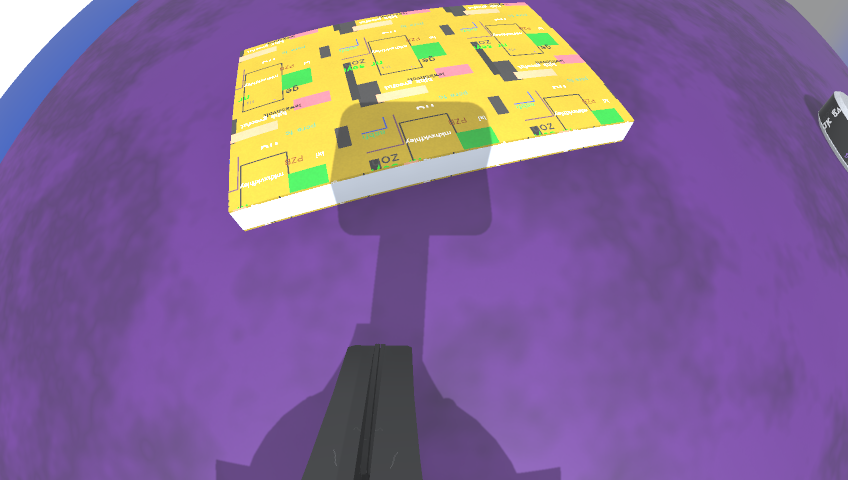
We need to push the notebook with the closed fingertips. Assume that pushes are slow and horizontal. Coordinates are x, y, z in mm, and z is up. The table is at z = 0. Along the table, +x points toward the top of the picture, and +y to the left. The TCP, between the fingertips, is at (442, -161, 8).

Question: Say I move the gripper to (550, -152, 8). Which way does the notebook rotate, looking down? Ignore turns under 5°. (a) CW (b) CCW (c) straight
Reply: a

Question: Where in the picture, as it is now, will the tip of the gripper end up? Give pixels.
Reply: (375, 73)

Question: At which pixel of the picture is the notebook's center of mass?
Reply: (417, 77)

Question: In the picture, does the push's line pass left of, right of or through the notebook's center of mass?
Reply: Left of it
